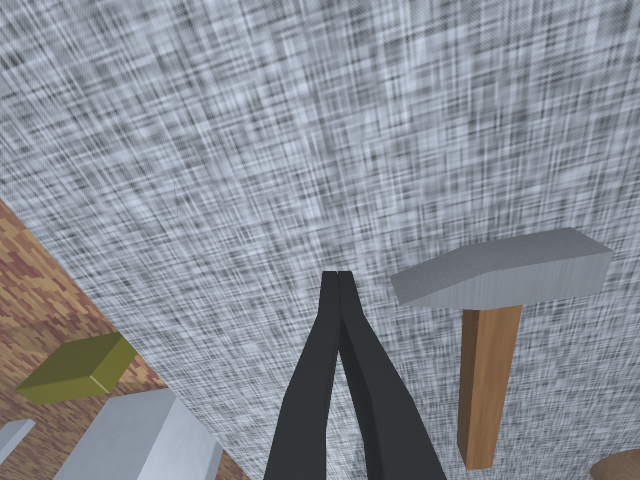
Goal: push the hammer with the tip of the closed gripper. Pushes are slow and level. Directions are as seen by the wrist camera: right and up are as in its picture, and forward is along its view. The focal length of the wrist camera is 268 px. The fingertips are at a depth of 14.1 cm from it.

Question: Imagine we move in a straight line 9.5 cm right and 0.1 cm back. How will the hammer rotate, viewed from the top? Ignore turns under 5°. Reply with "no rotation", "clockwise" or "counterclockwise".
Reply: no rotation
